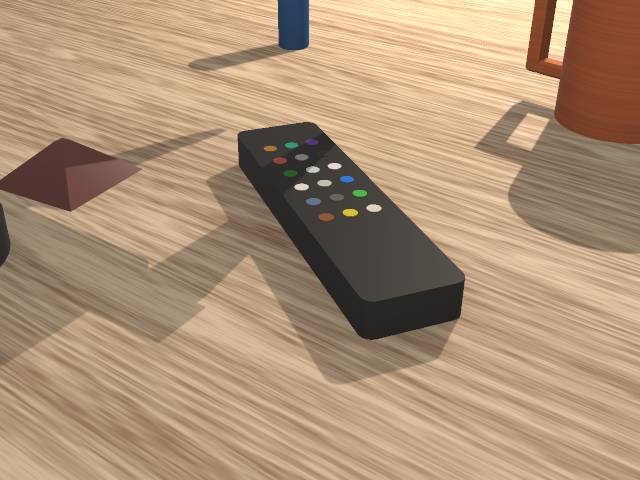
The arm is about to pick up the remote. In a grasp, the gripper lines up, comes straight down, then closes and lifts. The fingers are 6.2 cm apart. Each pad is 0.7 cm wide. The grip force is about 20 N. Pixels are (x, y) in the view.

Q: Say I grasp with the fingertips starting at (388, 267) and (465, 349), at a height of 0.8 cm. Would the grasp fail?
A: Yes
